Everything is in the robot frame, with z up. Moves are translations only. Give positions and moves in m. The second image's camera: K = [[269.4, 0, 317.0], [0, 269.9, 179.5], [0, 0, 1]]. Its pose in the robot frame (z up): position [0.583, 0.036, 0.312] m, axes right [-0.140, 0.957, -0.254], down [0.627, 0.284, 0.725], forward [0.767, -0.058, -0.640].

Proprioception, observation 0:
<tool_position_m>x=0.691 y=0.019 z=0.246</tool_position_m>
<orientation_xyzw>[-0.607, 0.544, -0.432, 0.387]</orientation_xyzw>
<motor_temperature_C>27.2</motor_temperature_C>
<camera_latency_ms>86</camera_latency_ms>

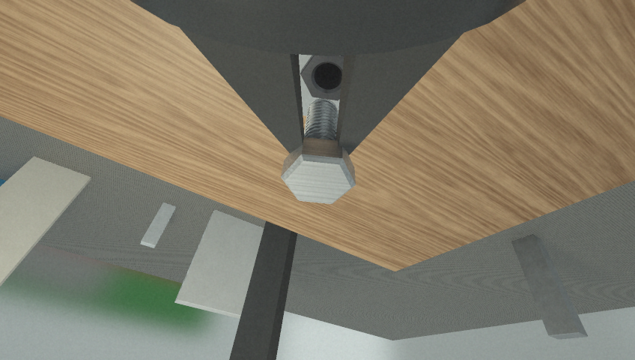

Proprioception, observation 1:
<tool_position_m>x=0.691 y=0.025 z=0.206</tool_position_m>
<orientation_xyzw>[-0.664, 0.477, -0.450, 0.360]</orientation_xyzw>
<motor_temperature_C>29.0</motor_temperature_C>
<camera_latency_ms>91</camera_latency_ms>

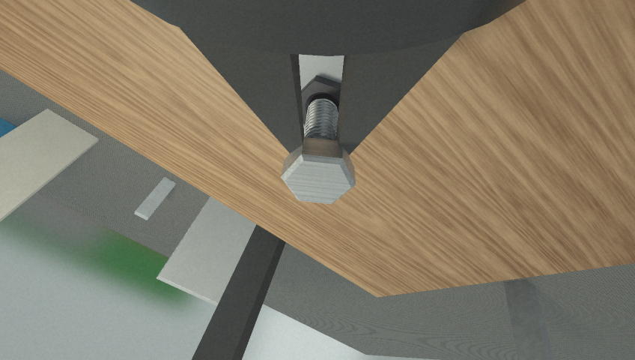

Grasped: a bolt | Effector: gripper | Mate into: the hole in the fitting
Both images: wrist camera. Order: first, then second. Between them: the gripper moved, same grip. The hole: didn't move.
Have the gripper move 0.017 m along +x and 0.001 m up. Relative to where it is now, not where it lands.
x=0.017 y=0.000 z=0.001

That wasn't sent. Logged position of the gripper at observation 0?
x=0.691 y=0.019 z=0.246
